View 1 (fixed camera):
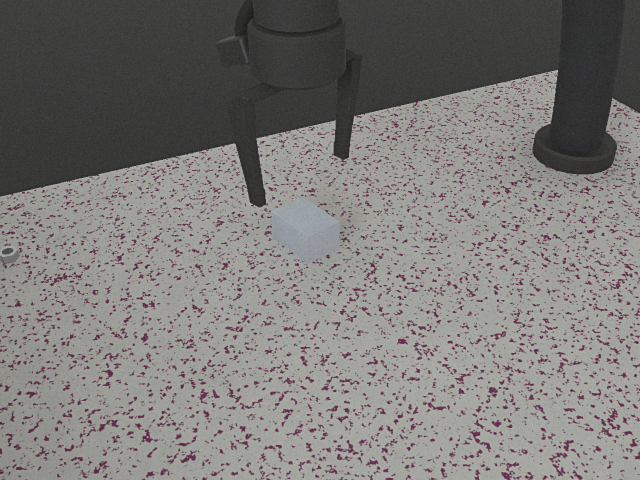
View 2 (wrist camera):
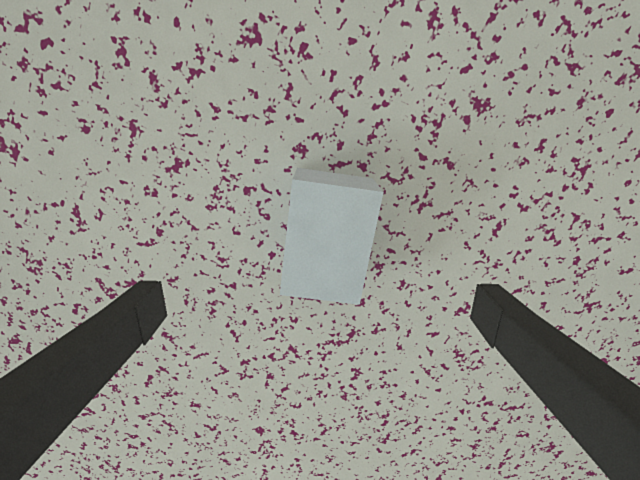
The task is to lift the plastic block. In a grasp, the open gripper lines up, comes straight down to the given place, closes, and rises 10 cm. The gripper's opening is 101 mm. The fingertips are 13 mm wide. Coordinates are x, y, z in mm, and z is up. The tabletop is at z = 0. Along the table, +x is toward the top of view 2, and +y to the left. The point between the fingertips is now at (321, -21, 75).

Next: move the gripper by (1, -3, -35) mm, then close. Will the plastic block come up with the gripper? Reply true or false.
false

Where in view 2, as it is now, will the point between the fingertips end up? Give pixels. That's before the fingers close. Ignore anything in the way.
(326, 254)

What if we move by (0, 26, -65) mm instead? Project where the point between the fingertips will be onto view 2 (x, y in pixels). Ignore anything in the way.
(267, 232)

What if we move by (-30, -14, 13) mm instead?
(363, 403)

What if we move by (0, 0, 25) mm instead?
(318, 350)

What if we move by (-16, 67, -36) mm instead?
(170, 288)
